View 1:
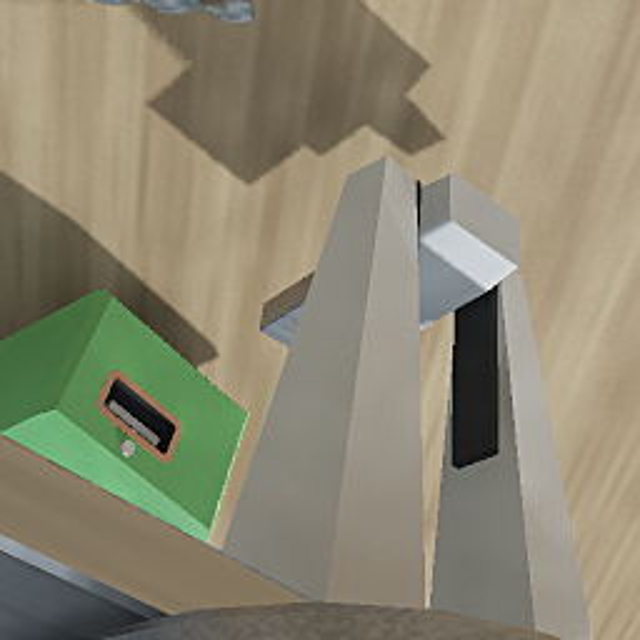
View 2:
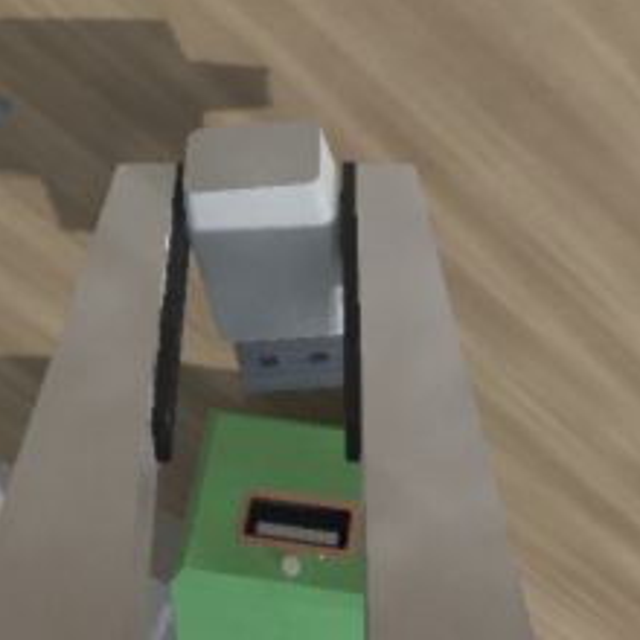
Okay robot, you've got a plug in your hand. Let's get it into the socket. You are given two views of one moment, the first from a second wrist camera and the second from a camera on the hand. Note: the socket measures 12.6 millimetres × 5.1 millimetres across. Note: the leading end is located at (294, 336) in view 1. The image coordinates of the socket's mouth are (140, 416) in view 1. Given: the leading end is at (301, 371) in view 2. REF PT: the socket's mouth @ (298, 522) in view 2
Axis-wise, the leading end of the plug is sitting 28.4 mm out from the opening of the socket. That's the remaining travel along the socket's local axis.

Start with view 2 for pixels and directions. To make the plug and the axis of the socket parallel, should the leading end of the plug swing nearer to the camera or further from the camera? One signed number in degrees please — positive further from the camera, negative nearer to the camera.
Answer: 1
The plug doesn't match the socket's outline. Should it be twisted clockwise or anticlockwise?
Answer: clockwise
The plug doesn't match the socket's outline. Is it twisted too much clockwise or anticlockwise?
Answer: anticlockwise
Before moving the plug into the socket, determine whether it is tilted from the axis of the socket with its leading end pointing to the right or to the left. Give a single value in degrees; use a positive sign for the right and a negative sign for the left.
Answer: 7
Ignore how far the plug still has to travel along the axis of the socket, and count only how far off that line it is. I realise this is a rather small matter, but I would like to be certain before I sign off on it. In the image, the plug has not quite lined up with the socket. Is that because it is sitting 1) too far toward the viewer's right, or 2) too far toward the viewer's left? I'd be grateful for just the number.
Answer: 1
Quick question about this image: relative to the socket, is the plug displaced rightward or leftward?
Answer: It's displaced rightward.
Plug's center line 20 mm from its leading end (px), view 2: (275, 256)
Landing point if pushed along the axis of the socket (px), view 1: (147, 403)
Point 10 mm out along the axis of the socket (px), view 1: (190, 393)
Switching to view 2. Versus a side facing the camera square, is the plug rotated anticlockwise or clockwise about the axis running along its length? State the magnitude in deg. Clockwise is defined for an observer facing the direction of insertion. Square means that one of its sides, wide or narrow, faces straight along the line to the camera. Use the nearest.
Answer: 12° clockwise
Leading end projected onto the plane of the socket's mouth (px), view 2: (303, 504)
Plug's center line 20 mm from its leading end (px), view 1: (399, 272)
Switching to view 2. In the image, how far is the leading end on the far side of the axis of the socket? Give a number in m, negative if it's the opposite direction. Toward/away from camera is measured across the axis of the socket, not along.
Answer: 0.0023
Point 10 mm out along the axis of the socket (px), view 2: (297, 479)
